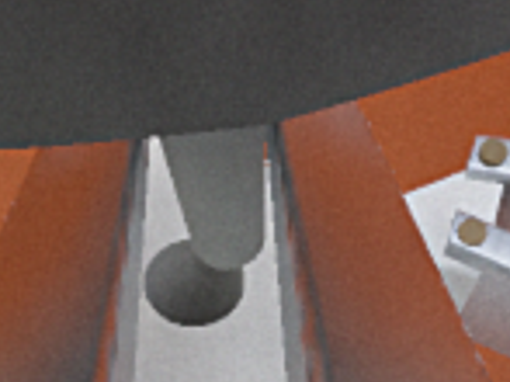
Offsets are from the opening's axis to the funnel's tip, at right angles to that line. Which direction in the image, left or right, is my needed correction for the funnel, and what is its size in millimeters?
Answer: Left, 4.0 mm
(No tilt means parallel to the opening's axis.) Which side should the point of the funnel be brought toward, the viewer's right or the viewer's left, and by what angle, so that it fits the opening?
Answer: The viewer's left, 4°
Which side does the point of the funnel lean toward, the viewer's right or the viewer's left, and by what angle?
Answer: The viewer's right, 4°
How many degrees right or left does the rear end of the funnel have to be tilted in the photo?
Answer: 4° right.
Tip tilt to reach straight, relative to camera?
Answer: 7° toward the camera.
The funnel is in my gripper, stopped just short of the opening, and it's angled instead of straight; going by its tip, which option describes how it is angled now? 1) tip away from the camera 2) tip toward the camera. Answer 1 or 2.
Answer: 1
